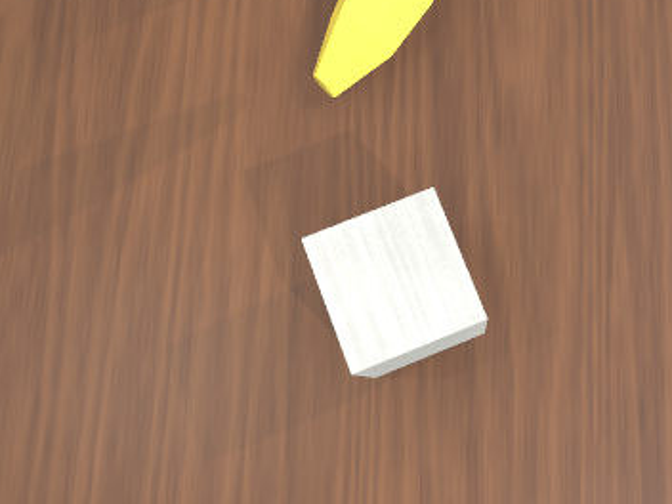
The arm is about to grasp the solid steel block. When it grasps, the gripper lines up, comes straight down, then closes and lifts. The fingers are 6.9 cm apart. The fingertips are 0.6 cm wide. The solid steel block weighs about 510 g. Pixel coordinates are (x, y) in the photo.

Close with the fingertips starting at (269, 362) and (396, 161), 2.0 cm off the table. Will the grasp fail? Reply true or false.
true
